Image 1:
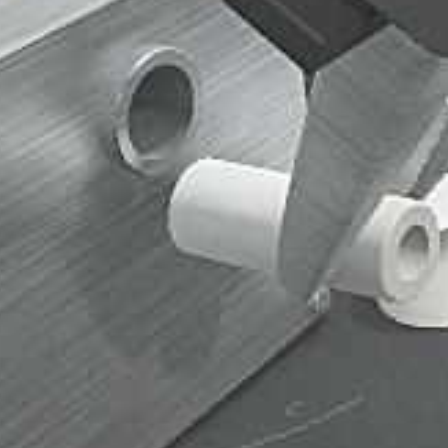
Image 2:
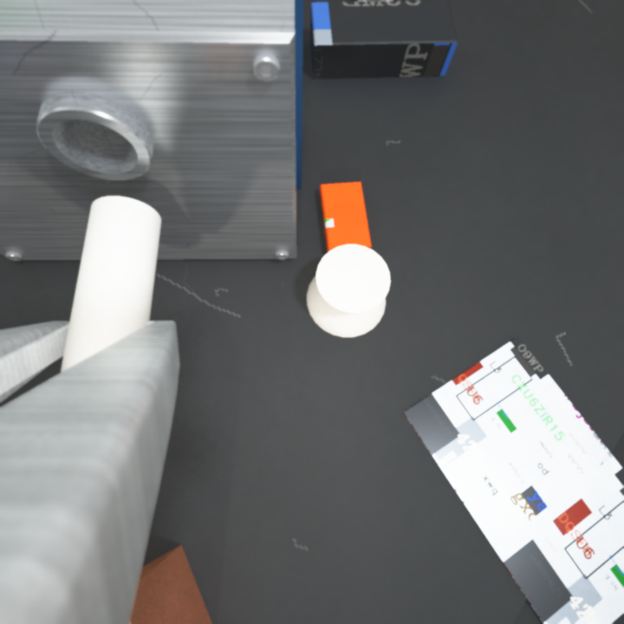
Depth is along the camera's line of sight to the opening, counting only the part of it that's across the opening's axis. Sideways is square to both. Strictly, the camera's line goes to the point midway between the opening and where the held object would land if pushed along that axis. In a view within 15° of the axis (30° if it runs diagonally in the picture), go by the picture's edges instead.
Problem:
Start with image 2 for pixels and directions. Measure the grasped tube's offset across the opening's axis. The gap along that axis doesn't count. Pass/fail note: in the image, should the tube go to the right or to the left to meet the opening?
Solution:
To the left
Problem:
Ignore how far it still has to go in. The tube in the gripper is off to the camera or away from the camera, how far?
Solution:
Away from the camera, 15.5 mm.
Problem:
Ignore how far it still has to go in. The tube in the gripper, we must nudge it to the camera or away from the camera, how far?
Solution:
To the camera, 15.5 mm.
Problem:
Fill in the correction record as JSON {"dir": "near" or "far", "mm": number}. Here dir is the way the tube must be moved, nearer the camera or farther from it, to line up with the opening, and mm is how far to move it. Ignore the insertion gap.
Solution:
{"dir": "near", "mm": 15.5}
